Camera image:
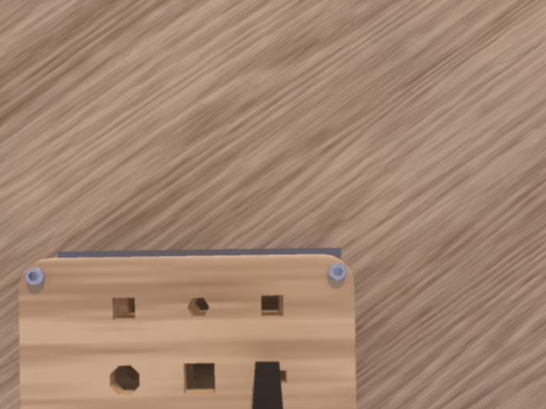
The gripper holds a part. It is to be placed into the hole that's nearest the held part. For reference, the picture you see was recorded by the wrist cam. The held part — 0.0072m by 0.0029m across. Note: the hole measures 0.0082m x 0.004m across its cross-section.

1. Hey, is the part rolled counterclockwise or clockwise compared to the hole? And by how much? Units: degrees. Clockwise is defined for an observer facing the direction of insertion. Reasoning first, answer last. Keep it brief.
Across its tip, its midline runs from [255, 365] to [279, 365]
Matched to the hole, that would run from [255, 365] to [279, 365]
So it's rolled about 0°
Answer: 0 degrees

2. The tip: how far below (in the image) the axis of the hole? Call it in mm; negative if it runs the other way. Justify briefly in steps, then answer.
Tip at [267, 365], hole at [273, 377]
Gap along the axis ≈ 3.1 mm
Pushed straight in, it lands at [266, 363]
Its miss has a component of 13.6 px up in the image
Scale that way ≈ 3.25 px/mm
Offset = 13.6 / 3.25 = 4.2 mm
Answer: -4.2

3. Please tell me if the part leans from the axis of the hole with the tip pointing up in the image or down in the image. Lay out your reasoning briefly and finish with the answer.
Tip at [267, 365]
20 mm back along its center line: [267, 393]
If it were straight, that would be at [270, 382]
The difference has a component of 11.5 px down in the image
At about 3.89 px/mm, that's 11.5 / 3.89 = 3.0 mm
Its back end leans asin(3.0 / 20) = 9° that way, so its tip points up in the image
Answer: Up

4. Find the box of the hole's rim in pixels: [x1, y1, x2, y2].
[259, 370, 286, 383]

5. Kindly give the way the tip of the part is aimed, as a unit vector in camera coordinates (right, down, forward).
[0.01, -0.15, 0.99]

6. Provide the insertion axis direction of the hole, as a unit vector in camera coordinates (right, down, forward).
[-0.03, 0.00, 1.00]

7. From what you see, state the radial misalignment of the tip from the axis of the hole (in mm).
4.6 mm
